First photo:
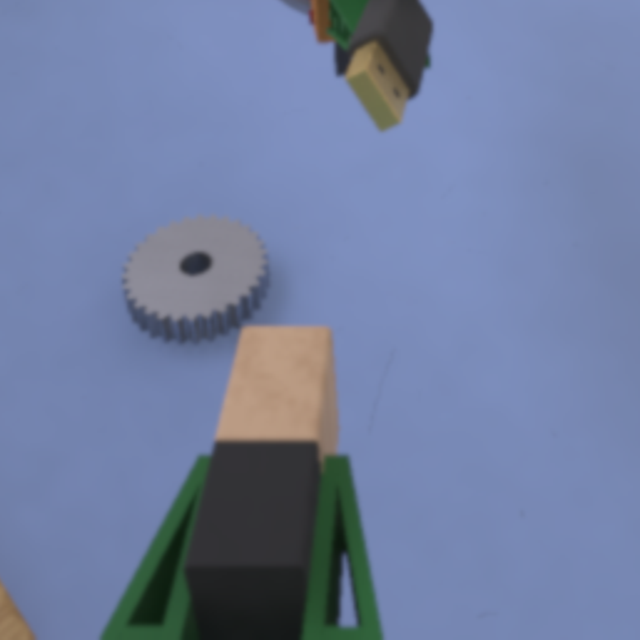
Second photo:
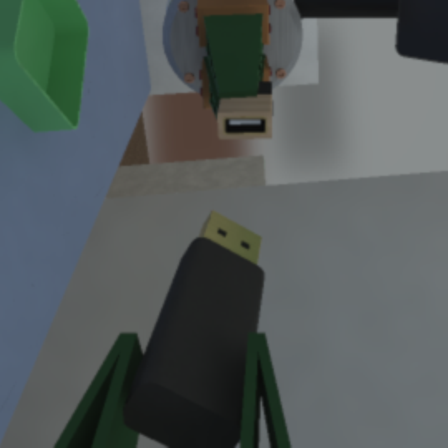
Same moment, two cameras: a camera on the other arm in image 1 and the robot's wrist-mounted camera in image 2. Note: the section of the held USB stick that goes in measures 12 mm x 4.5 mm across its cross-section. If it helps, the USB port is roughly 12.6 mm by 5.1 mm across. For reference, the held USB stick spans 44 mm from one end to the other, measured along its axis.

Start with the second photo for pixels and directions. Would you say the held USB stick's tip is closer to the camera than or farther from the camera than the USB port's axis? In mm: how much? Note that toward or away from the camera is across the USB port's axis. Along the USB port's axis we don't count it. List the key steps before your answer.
The second photo: tip at (232, 230), USB port at (245, 125)
The first photo: tip at (373, 101), USB port at (292, 382)
Let g be the gap along the axis, d the offset away from the second photo's camera, and s the offset to the right in the second photo
s ≈ -0.4 mm
In the second photo it looks 21.9 mm out along the axis: 0.47 g + 0.88 d = 21.9
In the first photo it looks 45.7 mm out along the axis: 0.78 g - 0.19 d + 0.6 s = 45.7
Solving: g = 57.5 mm, d = -5.8 mm
Final answer: 5.8 mm closer

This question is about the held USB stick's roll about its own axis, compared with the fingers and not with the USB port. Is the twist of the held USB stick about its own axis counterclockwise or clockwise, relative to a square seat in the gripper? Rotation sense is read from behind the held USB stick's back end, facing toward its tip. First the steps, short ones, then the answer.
Across its tip, its midline runs from (207, 217) to (257, 244)
Square in the fingers, that would run from (203, 230) to (261, 231)
So it's rolled about 31° clockwise
Final answer: clockwise

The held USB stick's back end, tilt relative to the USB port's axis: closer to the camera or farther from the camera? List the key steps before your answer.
Tip at (232, 230)
30 mm back along its center line: (203, 341)
If it were straight, that would be at (218, 357)
The difference has a component of 13.4 px closer to the camera
At about 4.73 px/mm, that's 13.4 / 4.73 = 2.8 mm
Its back end leans asin(2.8 / 30) = 5° that way, so its tip points farther from the camera
Final answer: closer

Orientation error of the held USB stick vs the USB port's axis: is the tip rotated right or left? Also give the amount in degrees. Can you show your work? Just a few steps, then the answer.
Tip at (232, 230)
30 mm back along its center line: (203, 341)
If it were straight, that would be at (218, 357)
The difference has a component of 16.7 px left
At about 6.46 px/mm, that's 16.7 / 6.46 = 2.6 mm
Its back end leans asin(2.6 / 30) = 5° that way, so its tip points right
Final answer: 5 deg right

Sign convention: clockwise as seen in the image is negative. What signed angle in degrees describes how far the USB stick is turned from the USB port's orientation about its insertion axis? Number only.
-31

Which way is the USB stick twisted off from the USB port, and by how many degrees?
Clockwise, 31°
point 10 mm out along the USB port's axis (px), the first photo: (304, 312)
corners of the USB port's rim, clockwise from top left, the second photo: (224, 118), (265, 118), (265, 132), (225, 133)
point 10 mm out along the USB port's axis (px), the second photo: (243, 141)
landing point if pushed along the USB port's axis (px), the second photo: (245, 108)
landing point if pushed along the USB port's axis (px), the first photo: (347, 379)

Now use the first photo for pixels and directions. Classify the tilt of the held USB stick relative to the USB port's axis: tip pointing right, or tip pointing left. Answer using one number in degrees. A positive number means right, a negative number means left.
-7

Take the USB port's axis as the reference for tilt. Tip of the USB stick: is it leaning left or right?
Left.
